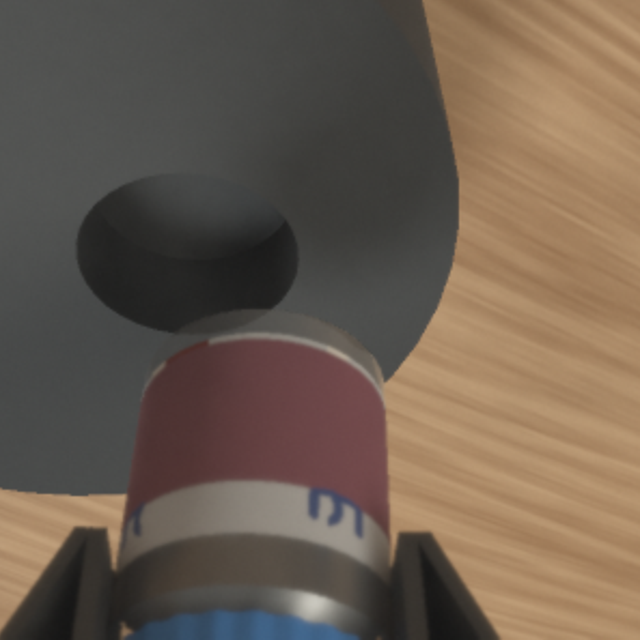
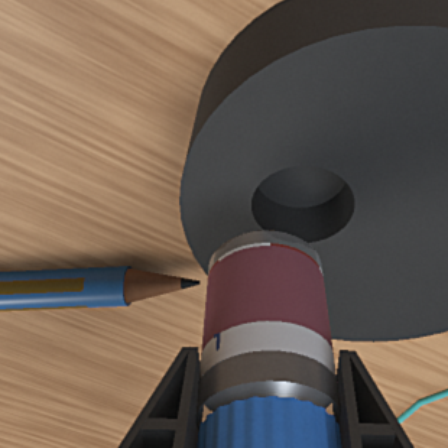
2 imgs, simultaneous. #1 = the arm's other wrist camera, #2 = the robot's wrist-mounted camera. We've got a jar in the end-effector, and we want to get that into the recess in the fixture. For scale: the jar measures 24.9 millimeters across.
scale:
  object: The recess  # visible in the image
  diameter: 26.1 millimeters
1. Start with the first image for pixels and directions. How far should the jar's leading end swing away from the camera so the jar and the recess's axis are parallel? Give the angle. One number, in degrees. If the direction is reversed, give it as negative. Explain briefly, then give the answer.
If it were straight, the jar would be seen about 49° from end-on
It's seen about 48° from end-on
Its rear end leans 49 - 48 = 1° towards the camera, so its leading end points away from the camera
Answer: -1
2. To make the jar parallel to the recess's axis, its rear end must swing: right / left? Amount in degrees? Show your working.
Leading end at [265, 378]
20 mm back along its center line: [256, 533]
If it were straight, that would be at [264, 535]
The difference has a component of 7.8 px left
At about 10.73 px/mm, that's 7.8 / 10.73 = 0.7 mm
Its rear end leans asin(0.7 / 20) = 2° that way, so its leading end points right
Answer: 2° right
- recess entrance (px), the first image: [186, 258]
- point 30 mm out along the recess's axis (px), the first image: [170, 464]
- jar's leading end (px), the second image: [265, 263]
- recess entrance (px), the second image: [302, 206]
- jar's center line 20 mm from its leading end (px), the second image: [267, 346]
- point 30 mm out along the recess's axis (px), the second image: [309, 308]
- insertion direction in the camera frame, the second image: [0.02, -0.53, 0.85]
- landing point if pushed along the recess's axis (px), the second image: [266, 206]
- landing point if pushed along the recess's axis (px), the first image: [266, 259]
